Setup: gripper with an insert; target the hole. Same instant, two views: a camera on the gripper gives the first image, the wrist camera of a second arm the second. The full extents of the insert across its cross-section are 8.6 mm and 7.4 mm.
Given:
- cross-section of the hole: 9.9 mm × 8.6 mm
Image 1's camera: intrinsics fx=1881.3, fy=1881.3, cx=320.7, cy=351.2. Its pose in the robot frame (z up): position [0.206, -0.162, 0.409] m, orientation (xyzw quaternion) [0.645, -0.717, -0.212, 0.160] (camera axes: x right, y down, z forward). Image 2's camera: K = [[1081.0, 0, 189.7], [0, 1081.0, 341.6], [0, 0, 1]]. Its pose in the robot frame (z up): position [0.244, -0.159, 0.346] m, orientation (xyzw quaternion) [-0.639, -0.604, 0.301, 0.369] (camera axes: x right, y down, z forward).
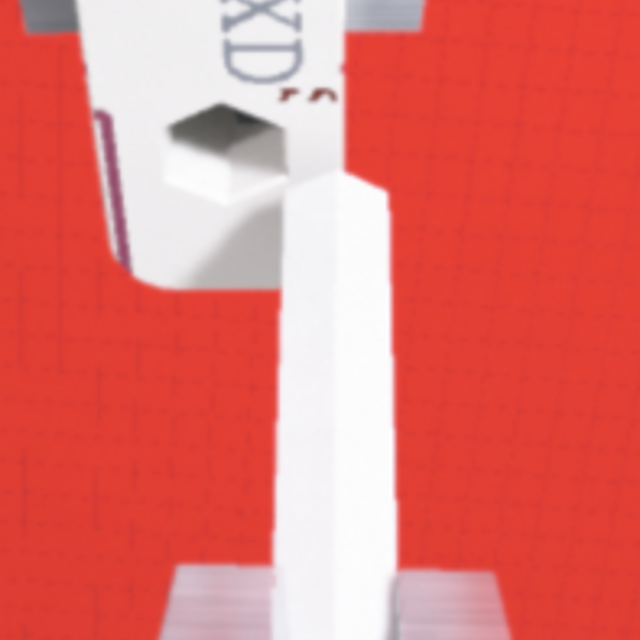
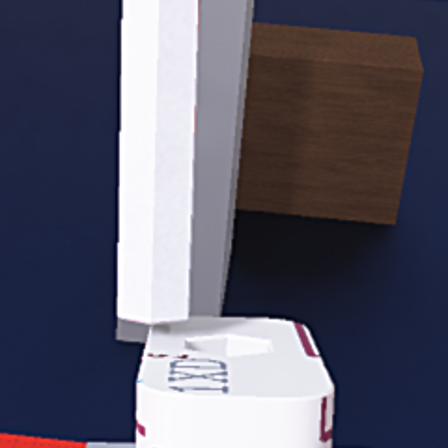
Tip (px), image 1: (335, 209)
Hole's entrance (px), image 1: (224, 154)
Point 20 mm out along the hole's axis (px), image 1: (215, 370)
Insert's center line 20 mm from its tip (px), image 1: (334, 418)
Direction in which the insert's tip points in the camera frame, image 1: [0.01, -0.75, 0.66]
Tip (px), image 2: (154, 315)
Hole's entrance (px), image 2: (228, 344)
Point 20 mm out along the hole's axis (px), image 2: (235, 152)
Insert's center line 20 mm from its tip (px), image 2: (159, 127)
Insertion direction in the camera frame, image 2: [-0.03, 0.98, 0.22]
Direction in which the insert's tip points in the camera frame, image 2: [-0.03, 0.96, 0.27]
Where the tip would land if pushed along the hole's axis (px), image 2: (153, 335)
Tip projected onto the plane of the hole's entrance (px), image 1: (334, 188)
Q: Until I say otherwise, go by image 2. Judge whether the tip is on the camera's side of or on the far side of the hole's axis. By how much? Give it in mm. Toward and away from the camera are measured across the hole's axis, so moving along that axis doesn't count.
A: 4 mm to the far side
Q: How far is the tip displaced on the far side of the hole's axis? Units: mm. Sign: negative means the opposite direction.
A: 4
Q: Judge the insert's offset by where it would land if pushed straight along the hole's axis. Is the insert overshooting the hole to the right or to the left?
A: left
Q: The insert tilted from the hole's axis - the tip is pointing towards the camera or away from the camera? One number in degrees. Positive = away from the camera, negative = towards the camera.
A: 3
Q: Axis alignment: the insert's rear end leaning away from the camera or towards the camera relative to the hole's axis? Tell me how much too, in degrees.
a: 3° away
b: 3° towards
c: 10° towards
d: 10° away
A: b
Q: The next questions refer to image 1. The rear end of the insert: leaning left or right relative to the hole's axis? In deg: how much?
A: 1° left
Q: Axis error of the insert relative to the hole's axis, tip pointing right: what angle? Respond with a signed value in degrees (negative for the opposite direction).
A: 1
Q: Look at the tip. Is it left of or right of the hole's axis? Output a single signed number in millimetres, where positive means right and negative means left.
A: 8
